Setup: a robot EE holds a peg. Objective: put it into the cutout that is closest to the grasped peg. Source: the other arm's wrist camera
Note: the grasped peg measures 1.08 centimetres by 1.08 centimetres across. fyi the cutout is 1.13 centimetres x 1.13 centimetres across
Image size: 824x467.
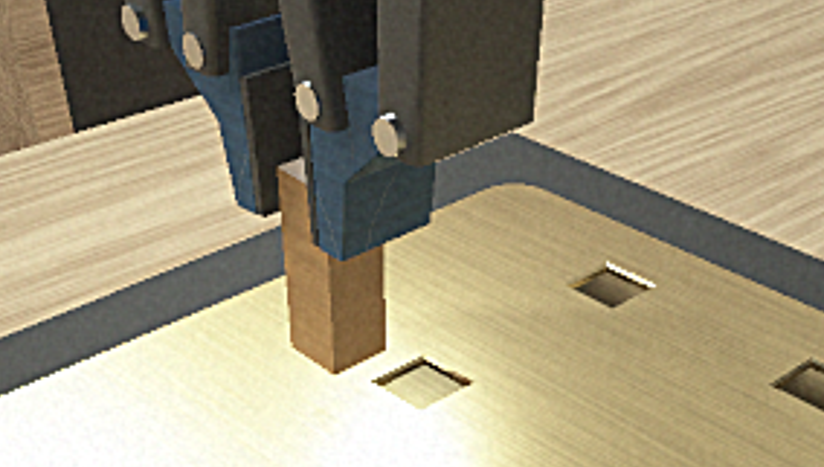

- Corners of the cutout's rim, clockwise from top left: [374, 381], [424, 356], [470, 382], [420, 408]
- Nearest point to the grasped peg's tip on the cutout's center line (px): [421, 342]
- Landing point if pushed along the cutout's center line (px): [342, 388]
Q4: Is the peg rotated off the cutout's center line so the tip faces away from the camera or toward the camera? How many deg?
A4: Away, 2 degrees
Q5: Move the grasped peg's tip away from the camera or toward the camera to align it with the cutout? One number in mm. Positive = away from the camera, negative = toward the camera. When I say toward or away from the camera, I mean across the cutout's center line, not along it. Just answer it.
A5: +0.9
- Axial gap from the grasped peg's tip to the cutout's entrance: 7.5 mm
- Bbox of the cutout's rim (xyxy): [374, 356, 470, 408]
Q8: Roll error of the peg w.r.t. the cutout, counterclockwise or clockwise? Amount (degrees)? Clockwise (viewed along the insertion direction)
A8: 0 degrees
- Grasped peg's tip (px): [338, 348]
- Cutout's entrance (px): [422, 381]
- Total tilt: 3 degrees
